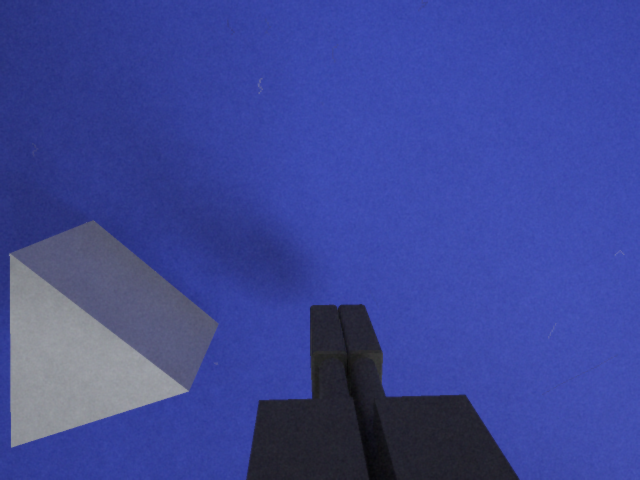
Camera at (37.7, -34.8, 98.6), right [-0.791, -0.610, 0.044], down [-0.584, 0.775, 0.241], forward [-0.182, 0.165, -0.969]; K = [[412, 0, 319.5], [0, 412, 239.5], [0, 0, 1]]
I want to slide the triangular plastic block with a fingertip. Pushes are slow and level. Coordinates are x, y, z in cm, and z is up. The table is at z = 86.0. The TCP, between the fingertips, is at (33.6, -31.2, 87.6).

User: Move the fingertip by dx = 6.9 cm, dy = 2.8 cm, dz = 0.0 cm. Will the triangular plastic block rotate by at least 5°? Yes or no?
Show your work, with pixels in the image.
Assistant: The push goes from (337, 328) to (76, 265).
In the image, it goes mostly left.
The center of mass is at (107, 332). Projected to the push's height, it's at (112, 327).
The push's line passes above the center of mass.
Pushing left, above the center of mass, turns it counterclockwise.
Answer: Yes
